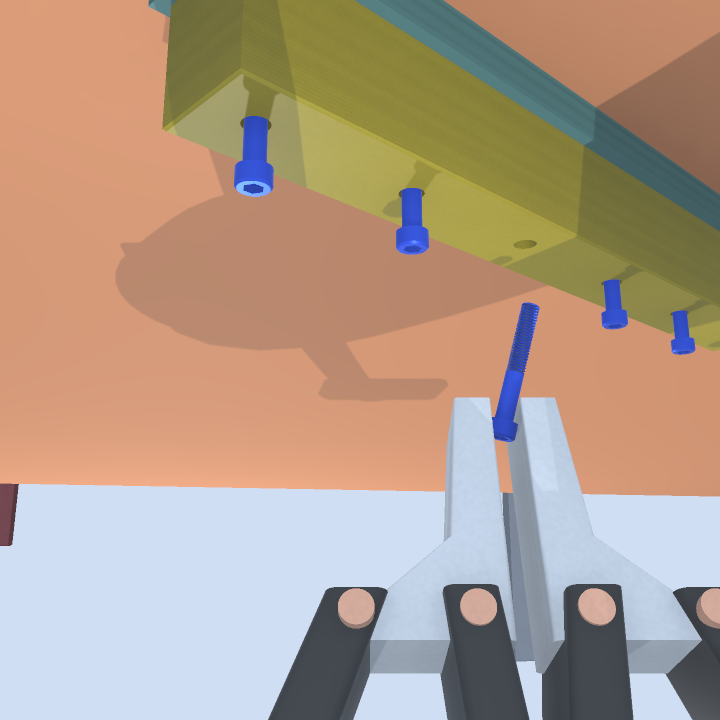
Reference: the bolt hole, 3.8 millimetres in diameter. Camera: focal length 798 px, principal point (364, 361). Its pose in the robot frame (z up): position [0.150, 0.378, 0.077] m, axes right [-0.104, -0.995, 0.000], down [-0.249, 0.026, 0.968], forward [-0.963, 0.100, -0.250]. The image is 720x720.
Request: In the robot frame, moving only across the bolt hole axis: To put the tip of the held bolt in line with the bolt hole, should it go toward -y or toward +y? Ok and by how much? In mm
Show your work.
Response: Move to the right ≈ -0.4 mm, along [0.11, -0.99, 0.00]
Move away from the viewer ≈ 1.4 mm, along [-0.99, -0.11, 0.00]
y: -0.4 × -0.99 + 1.4 × -0.11 = 0.2 mm
So: +y, 0.2 mm
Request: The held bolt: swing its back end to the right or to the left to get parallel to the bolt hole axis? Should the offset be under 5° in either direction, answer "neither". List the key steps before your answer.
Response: Leading end at (530, 305)
20 mm back along its center line: (502, 424)
If it were straight, that would be at (537, 429)
The difference has a component of 34.3 px to the left
At about 6.6 px/mm, that's 34.3 / 6.6 = 5.2 mm
Its back end leans asin(5.2 / 20) = 15° that way, so its leading end points to the right
So: right
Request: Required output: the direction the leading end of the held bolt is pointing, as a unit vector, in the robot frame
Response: [-0.03, -0.26, -0.96]
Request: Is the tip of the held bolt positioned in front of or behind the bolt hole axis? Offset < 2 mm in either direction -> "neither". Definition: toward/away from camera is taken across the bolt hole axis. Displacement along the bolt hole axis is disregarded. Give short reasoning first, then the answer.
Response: Leading end at (530, 305), bolt hole at (525, 244)
Gap along the axis ≈ 11.2 mm
Pushed straight in, it lands at (527, 240)
Its miss has a component of 3.3 px toward the viewer
Scale that way ≈ 2.34 px/mm
Offset = 3.3 / 2.34 = 1.4 mm
So: neither
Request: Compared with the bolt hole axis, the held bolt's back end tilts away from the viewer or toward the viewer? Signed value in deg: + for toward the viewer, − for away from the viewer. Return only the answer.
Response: 4
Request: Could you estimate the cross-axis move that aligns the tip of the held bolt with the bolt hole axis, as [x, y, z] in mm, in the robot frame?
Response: [-1.5, 0.2, 0.0]
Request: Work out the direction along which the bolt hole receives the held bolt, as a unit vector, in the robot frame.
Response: [0.00, 0.00, -1.00]
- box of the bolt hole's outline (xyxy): [513, 239, 536, 248]
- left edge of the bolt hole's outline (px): (513, 245)
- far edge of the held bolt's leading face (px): (530, 309)
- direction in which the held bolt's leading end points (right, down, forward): [0.27, -0.93, 0.24]
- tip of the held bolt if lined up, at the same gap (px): (528, 308)
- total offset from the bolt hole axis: 1.5 mm
